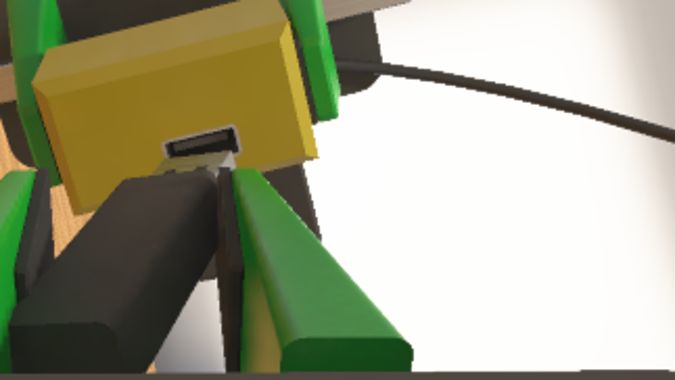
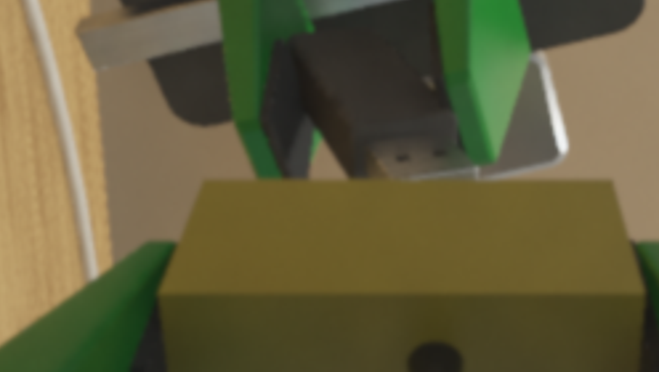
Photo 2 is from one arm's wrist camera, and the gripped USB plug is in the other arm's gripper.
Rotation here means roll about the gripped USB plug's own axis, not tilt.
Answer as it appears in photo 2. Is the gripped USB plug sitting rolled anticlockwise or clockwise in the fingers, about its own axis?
Clockwise

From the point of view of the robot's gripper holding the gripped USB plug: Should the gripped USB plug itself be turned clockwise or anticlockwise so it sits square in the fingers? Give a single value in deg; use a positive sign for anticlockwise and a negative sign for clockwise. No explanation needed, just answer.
-17

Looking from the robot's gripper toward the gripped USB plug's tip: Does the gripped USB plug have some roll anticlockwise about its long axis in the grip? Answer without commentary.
Yes
